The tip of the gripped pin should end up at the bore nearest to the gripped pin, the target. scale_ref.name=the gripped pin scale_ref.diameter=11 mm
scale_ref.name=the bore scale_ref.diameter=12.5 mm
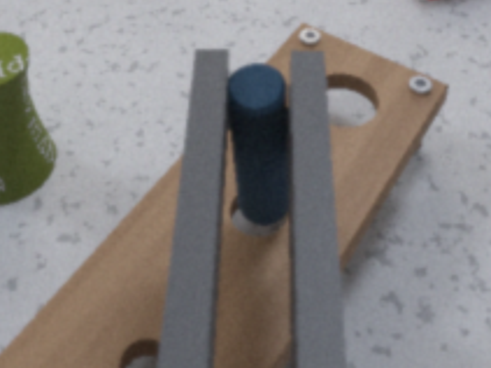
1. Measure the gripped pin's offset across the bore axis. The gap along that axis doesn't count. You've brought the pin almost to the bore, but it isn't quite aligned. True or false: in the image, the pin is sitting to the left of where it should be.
False
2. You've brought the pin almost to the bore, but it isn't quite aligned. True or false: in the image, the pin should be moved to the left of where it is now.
True
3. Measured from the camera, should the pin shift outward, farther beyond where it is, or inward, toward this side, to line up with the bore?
Outward
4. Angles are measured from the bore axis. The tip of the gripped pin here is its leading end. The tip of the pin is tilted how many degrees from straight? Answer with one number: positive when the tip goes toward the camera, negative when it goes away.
-11°
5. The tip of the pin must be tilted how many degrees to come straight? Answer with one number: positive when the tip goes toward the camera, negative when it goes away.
+11°
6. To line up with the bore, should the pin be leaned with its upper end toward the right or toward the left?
Its upper end should be leaned toward the right.
